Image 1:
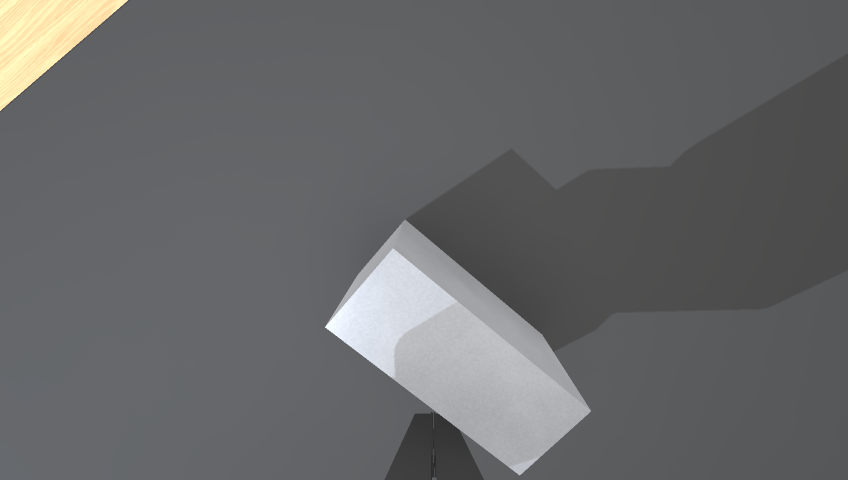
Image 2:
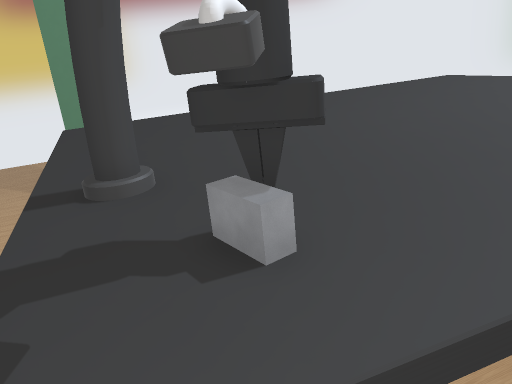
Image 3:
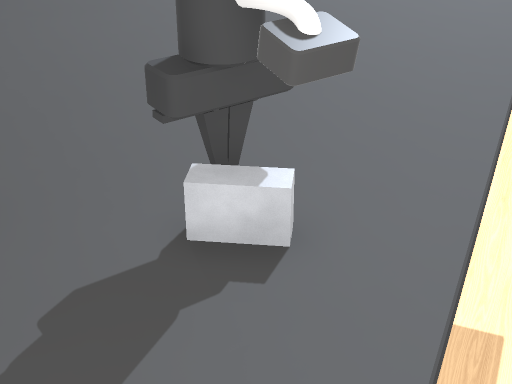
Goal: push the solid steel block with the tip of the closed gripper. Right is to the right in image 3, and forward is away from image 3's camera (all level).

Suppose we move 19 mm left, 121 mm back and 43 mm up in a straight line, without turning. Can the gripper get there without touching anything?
No.
